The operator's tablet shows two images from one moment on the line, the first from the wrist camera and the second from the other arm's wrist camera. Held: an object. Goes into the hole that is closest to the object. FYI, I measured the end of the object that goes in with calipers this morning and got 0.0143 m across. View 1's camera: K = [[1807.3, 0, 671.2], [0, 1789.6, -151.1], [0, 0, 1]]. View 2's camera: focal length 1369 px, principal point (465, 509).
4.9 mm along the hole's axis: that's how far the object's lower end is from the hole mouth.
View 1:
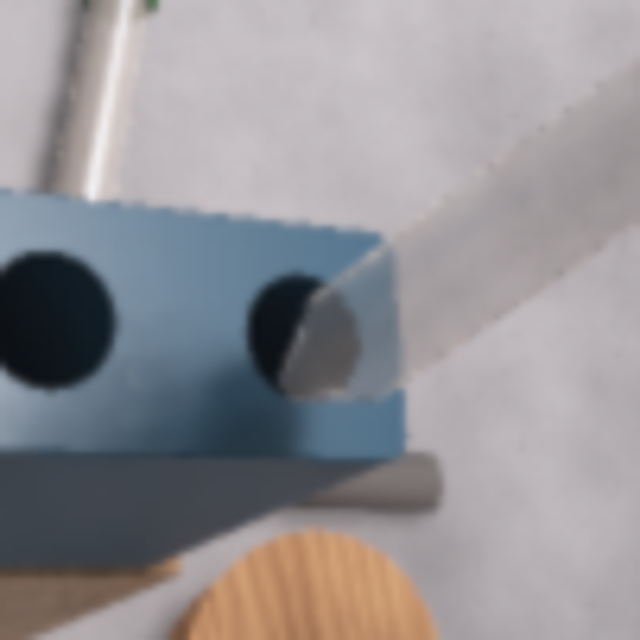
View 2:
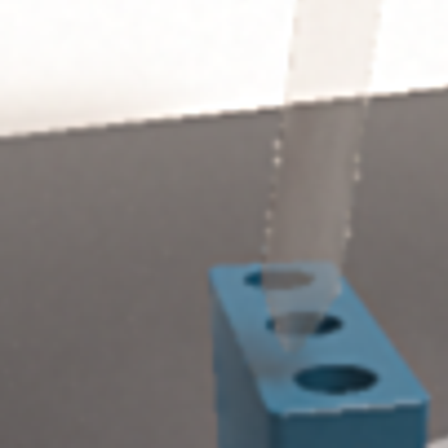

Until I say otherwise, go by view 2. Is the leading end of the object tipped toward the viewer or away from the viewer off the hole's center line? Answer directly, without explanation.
away

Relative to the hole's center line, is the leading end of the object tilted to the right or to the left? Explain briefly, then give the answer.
Leading end at (290, 348)
50 mm back along its center line: (328, 83)
If it were straight, that would be at (282, 76)
The difference has a component of 45.6 px to the right
At about 5.86 px/mm, that's 45.6 / 5.86 = 7.8 mm
Its rear end leans asin(7.8 / 50) = 9° that way, so its leading end points to the left
=> left

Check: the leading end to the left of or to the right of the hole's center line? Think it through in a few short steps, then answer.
Leading end at (290, 348), hole at (336, 378)
Gap along the axis ≈ 4.9 mm
Pushed straight in, it lands at (291, 373)
Its miss has a component of 44.7 px to the left
Scale that way ≈ 5.31 px/mm
Offset = 44.7 / 5.31 = 8.4 mm
=> left

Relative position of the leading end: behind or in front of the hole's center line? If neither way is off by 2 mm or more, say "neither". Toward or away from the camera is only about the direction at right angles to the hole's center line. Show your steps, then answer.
View 2: leading end at (290, 348), hole at (336, 378)
View 1: leading end at (292, 386), hole at (303, 337)
Let g be the gap along the axis, d the offset away from view 2's camera, and s the offset to the right in view 2
s ≈ -8.4 mm
In view 2 it looks 5.7 mm out along the axis: 0.93 g + 0.36 d + 0.01 s = 5.7
In view 1 it looks -3.7 mm out along the axis: 0.57 g - 0.64 d + 0.51 s = -3.7
Solving: g = 4.9 mm, d = 3.4 mm
=> behind
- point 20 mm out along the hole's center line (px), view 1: (392, 288)
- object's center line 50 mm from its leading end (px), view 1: (564, 192)
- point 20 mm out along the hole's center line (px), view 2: (334, 276)
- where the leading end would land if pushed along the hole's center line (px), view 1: (271, 397)

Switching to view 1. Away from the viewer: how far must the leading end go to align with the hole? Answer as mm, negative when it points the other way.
7.8
